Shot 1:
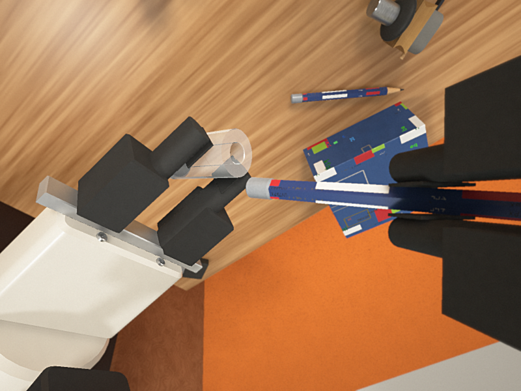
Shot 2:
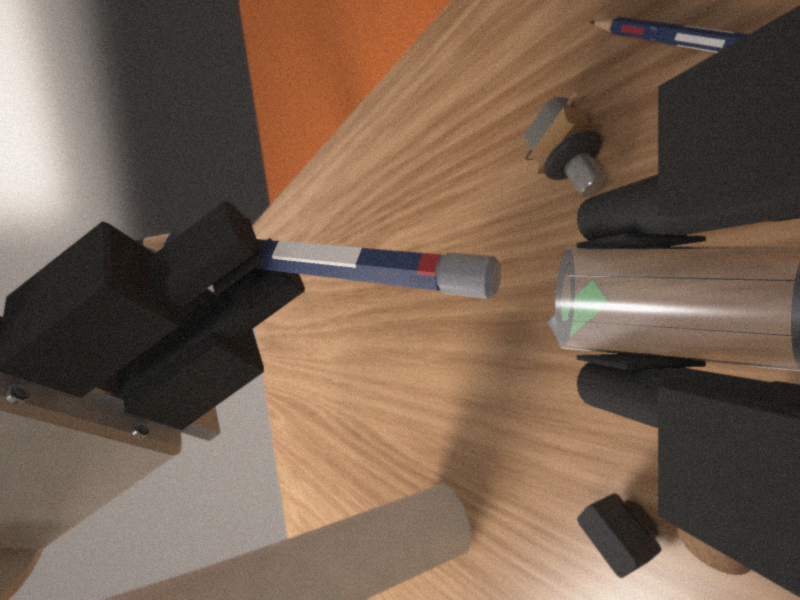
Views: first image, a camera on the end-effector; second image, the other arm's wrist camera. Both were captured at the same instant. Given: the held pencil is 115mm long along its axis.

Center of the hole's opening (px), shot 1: (237, 153)
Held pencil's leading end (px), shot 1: (250, 187)
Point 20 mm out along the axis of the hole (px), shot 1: (274, 149)
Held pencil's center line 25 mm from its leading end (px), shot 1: (304, 191)
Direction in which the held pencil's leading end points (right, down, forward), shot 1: [-0.84, -0.07, 0.54]
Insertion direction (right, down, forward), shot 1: [-0.82, -0.01, 0.58]
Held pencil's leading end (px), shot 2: (496, 278)
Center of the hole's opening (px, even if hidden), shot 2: (566, 297)
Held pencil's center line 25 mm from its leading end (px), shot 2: (387, 266)
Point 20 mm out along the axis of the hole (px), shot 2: (478, 294)
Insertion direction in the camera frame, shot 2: [0.87, 0.05, -0.50]
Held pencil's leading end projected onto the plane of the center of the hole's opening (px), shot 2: (551, 279)
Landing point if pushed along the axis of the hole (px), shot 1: (230, 187)
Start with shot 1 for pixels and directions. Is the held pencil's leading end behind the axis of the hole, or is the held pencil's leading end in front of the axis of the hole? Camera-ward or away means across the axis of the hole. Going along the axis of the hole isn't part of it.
In front
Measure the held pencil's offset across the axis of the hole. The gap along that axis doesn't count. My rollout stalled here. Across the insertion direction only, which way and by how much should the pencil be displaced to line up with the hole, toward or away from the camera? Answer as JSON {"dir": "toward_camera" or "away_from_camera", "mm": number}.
{"dir": "away_from_camera", "mm": 6.2}
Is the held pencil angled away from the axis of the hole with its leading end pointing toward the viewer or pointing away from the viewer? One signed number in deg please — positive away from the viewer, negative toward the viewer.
-2
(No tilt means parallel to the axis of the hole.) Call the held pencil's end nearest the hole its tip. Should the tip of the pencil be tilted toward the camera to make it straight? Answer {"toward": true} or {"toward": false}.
{"toward": false}
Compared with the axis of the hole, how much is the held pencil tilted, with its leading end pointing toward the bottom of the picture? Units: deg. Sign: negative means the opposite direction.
-4
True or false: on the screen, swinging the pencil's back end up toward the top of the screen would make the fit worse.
False
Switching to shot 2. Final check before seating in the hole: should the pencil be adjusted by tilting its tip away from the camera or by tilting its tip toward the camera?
It should be adjusted by tilting its tip 2° toward the camera.
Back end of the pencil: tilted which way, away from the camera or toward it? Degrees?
Toward the camera, 2°
